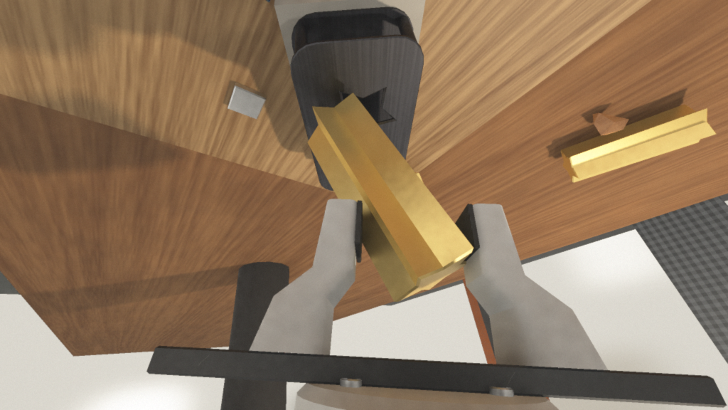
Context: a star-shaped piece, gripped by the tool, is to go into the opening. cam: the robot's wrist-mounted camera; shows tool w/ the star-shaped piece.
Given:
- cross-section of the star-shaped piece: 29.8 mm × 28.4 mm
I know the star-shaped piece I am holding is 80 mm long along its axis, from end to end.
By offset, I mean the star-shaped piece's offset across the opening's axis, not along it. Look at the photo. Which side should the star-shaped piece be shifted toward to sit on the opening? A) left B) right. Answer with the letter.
B
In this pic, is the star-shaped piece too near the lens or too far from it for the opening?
Too near
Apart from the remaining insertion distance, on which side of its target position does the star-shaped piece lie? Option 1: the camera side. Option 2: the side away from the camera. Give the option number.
1
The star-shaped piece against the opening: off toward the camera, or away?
toward the camera
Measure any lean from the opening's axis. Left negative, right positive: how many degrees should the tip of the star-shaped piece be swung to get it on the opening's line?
20.5°
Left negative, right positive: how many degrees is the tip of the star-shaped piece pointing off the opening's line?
-20.5°
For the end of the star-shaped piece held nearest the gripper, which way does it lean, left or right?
right
